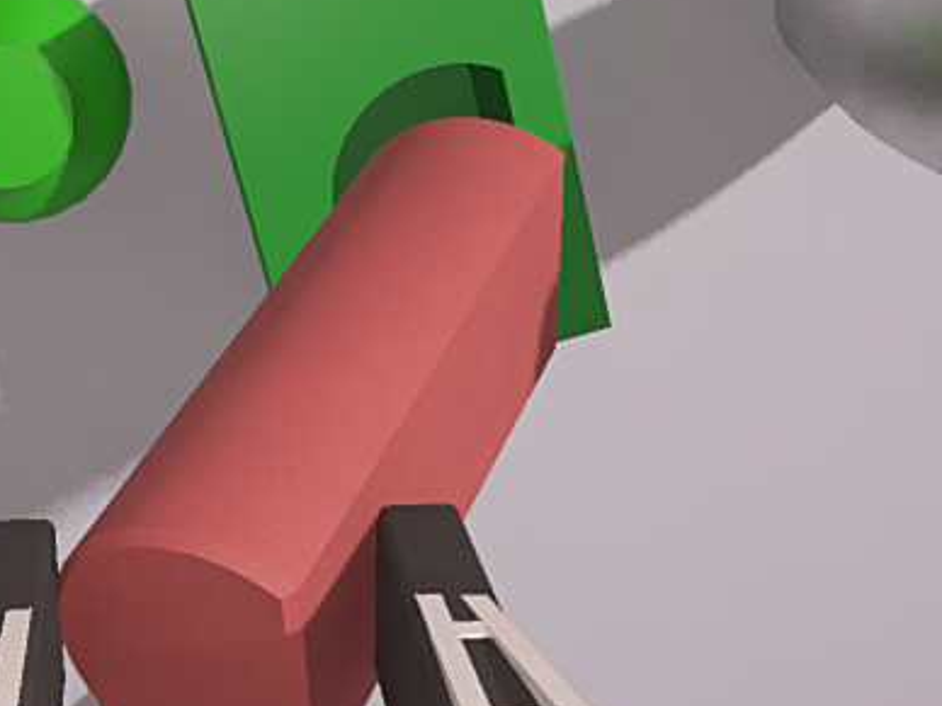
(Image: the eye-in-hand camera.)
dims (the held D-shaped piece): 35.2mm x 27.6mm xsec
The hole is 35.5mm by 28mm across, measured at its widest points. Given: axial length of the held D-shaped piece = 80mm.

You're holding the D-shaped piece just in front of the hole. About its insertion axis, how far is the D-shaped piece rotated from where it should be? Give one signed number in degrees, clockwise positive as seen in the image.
+15°
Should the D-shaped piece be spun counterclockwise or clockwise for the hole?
Counterclockwise
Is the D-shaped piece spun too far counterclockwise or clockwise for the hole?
Clockwise
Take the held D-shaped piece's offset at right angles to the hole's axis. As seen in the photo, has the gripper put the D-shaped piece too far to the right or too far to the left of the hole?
It has put it too far to the left.
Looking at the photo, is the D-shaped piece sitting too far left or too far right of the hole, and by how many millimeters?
Too far left, 1.6 mm
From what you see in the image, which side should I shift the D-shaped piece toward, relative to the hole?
The right
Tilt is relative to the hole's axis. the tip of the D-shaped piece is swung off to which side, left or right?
right
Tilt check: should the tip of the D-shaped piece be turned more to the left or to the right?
left
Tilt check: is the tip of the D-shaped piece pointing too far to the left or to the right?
right
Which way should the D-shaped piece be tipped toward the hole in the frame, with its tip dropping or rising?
dropping
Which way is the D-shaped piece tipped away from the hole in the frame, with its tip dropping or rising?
rising
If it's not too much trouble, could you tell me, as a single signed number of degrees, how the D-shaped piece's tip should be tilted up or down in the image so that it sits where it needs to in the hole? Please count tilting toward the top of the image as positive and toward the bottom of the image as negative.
-19°
